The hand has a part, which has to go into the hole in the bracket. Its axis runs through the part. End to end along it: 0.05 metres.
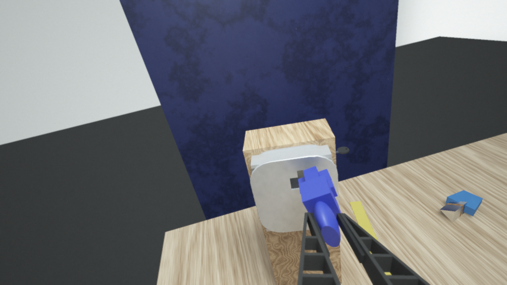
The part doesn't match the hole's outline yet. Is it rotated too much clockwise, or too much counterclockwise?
It's rotated too much counterclockwise.
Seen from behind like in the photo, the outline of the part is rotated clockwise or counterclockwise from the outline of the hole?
counterclockwise
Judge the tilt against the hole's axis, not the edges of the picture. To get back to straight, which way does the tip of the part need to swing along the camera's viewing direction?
Away from the camera
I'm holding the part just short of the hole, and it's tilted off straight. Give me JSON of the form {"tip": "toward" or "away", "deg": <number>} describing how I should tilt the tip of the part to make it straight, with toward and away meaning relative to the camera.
{"tip": "away", "deg": 3.9}
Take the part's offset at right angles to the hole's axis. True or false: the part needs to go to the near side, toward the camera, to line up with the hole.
False
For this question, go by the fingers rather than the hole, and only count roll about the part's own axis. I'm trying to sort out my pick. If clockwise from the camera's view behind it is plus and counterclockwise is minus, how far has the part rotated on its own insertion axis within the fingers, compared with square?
-27.6°
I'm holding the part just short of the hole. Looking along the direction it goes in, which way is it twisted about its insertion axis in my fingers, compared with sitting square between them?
Counterclockwise
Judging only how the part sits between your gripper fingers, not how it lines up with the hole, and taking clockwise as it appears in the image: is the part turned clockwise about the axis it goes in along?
No
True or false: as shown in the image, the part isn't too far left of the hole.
True
